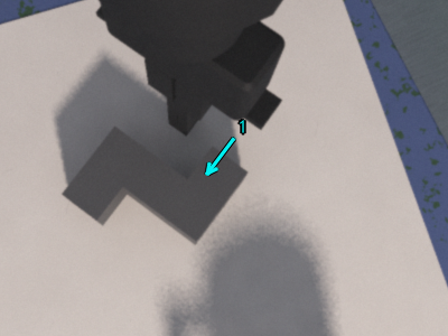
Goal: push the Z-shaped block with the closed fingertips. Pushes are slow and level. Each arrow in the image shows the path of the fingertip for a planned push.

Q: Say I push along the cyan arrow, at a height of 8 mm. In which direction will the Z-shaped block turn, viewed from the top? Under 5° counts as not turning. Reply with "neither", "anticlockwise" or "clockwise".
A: clockwise
